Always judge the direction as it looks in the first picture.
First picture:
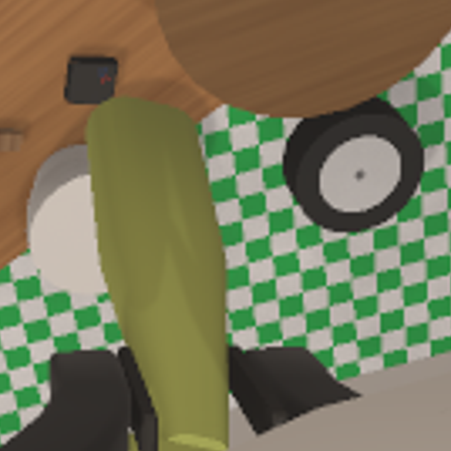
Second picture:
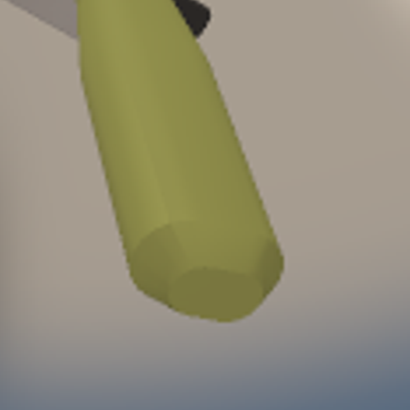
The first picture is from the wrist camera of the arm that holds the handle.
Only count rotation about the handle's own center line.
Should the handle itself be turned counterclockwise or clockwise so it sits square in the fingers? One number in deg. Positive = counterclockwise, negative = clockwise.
16
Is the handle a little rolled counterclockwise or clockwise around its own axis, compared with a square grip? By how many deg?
Clockwise, 16 degrees
